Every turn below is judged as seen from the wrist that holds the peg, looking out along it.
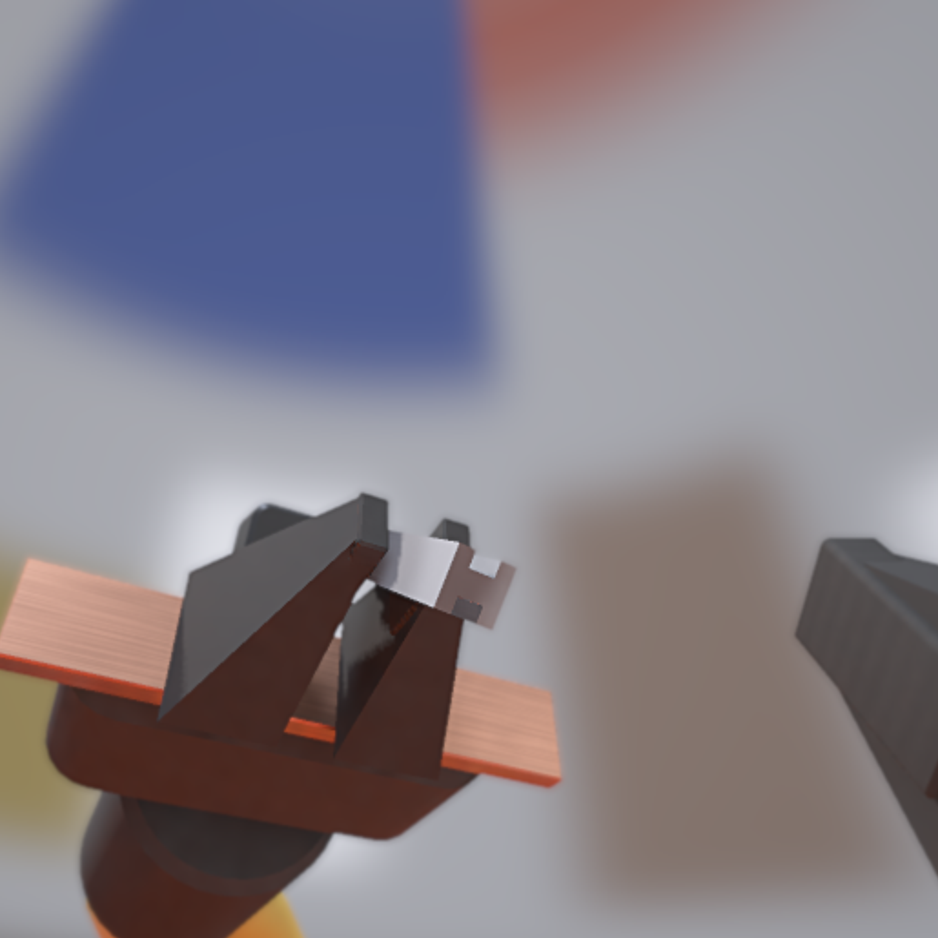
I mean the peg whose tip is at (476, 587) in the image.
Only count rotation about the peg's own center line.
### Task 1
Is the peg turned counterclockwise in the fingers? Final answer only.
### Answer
yes
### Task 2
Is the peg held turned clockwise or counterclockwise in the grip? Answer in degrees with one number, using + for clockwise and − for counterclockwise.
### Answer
-6
